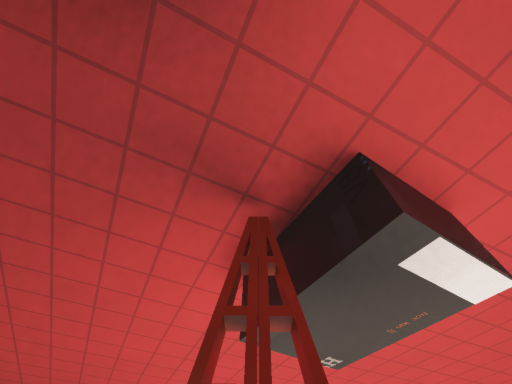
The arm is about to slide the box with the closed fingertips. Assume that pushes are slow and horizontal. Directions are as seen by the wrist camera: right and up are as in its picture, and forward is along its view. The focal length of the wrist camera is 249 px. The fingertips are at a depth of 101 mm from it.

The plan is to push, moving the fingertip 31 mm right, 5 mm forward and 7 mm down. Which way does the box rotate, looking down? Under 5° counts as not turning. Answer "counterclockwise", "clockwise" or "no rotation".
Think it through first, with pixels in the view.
The push goes from (258, 220) to (331, 235).
In the view, it goes mostly right.
The center of mass is at (347, 276). Projected to the push's height, it's at (341, 261).
The push's line passes above the center of mass.
Pushing right, above the center of mass, turns it clockwise.
Answer: clockwise
